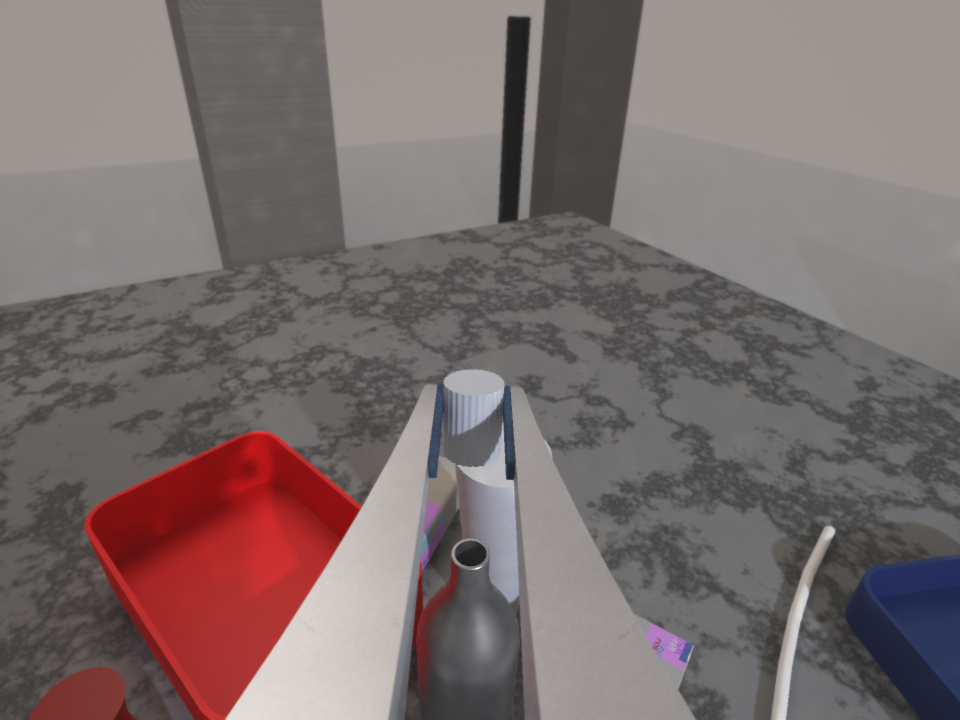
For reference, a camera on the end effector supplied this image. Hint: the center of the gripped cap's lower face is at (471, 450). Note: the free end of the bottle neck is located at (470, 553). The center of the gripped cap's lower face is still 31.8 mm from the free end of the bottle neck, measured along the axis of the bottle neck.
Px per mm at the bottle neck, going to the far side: 2.5
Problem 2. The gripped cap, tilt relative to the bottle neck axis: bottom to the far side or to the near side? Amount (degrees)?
Near side, 8°
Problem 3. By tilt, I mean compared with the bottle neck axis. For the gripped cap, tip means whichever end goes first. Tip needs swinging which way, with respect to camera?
Away from the camera.
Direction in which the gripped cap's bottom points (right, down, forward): [-0.03, 0.92, 0.40]
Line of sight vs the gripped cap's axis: 58°
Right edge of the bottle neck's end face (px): (490, 553)
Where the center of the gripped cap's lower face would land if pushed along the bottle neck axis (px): (470, 523)
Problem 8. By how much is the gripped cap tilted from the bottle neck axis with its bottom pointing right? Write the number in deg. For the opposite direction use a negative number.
0
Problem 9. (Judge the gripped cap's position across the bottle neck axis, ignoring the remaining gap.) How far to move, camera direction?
12.8 mm toward the camera.
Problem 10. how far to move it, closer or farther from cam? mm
closer, 12.8 mm
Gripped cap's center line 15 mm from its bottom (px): (473, 408)
